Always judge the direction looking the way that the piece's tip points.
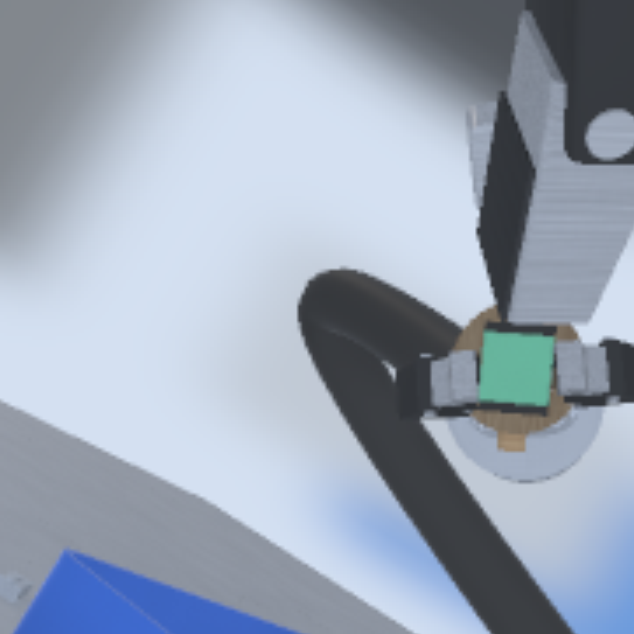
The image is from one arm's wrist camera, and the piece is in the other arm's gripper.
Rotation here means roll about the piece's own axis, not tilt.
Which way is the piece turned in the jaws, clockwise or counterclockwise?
Counterclockwise
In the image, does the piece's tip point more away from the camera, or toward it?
Toward
